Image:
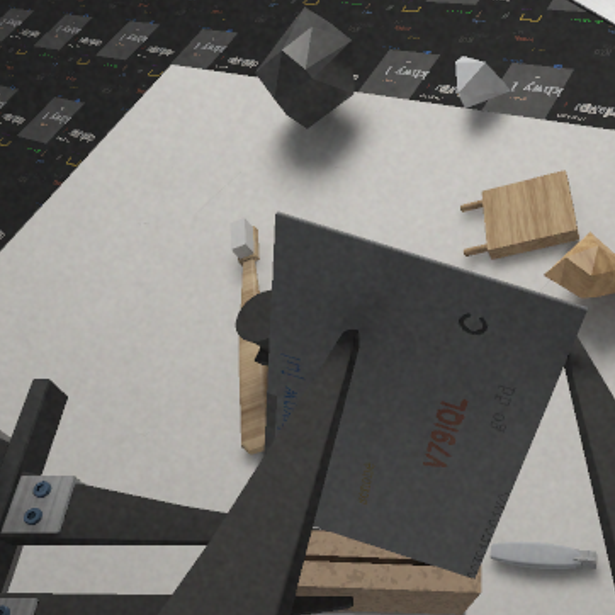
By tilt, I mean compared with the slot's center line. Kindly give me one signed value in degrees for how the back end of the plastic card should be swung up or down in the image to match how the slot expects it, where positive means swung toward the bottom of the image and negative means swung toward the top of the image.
+17°
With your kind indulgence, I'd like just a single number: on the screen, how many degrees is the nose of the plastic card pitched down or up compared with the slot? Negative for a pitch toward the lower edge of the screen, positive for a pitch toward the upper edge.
-17°
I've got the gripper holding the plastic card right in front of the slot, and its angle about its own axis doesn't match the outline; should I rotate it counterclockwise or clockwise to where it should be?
Rotate it 16° counterclockwise.
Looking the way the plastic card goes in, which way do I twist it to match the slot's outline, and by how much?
Counterclockwise, 16°
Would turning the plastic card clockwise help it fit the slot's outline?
No.
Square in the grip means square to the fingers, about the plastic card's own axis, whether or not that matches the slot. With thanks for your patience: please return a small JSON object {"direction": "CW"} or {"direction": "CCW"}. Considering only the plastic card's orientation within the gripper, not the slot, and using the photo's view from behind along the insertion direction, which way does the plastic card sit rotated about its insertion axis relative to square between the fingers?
{"direction": "CW"}
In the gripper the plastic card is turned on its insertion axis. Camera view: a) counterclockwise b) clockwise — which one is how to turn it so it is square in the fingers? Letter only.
a
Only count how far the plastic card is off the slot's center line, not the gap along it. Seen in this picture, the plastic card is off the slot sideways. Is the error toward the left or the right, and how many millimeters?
Toward the right, 1.5 mm
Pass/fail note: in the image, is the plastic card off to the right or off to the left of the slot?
Off to the right
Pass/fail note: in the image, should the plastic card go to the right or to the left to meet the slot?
To the left
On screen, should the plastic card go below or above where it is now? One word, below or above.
above
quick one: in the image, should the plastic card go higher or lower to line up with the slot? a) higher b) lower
a
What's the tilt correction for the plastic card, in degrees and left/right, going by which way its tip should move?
4° right
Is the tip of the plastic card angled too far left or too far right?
Too far left
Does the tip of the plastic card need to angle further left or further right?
Further right
